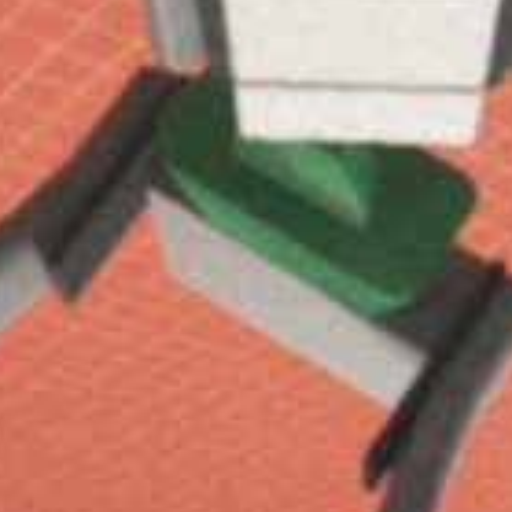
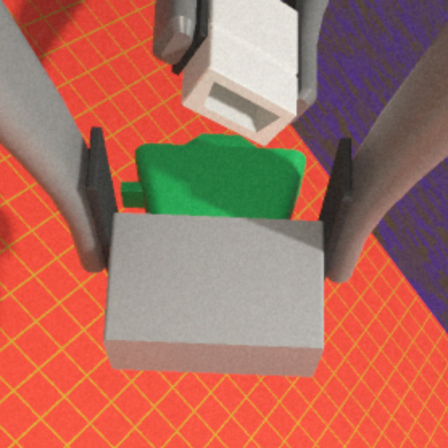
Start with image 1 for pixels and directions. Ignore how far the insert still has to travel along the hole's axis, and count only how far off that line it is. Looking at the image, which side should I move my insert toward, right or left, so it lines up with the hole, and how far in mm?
Right, 4.8 mm
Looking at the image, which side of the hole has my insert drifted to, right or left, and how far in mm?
Left, 4.8 mm
